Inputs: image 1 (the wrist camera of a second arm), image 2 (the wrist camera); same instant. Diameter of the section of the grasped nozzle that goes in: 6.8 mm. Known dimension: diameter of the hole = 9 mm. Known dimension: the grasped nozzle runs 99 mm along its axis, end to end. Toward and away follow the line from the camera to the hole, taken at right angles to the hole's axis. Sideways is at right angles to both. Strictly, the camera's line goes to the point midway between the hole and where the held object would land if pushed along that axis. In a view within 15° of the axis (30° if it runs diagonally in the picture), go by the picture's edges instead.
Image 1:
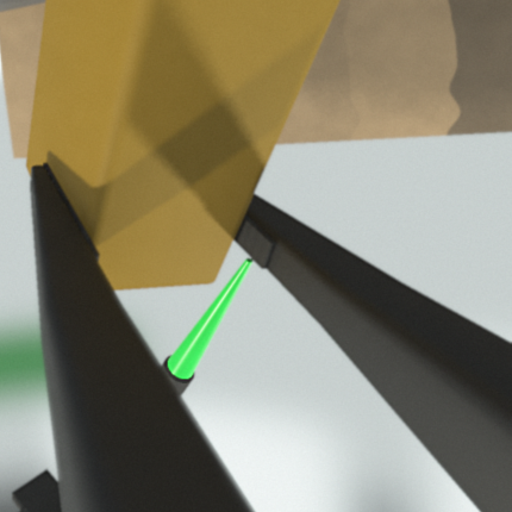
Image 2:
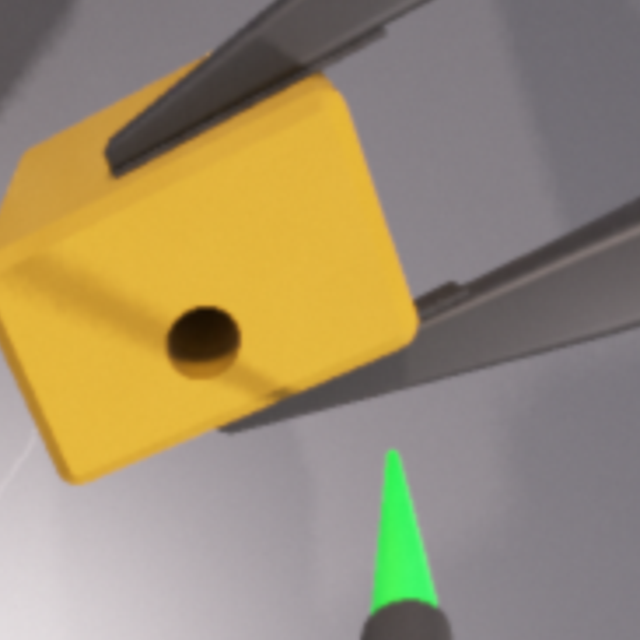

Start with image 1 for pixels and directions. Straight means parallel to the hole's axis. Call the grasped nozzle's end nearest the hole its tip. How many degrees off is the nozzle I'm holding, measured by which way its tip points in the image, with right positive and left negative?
4°

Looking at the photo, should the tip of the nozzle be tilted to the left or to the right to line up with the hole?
To the left.

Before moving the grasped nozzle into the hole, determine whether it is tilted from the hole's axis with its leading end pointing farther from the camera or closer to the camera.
Closer

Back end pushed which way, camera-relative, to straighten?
Toward the camera.
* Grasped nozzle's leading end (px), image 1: (249, 260)
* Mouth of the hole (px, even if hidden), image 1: (125, 217)
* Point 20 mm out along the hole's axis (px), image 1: (109, 274)
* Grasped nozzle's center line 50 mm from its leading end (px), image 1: (178, 370)
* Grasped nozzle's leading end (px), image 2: (392, 455)
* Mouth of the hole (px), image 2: (203, 343)
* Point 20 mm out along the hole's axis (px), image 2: (208, 391)
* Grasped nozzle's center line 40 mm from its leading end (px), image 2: (402, 597)
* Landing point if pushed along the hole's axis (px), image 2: (392, 455)
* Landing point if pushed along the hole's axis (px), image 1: (249, 259)

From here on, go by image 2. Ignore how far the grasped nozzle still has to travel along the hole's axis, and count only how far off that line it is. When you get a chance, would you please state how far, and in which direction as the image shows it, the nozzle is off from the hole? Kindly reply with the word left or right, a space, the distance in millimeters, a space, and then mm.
right 17.5 mm

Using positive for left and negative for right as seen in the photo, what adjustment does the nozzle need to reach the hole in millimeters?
+17.5 mm
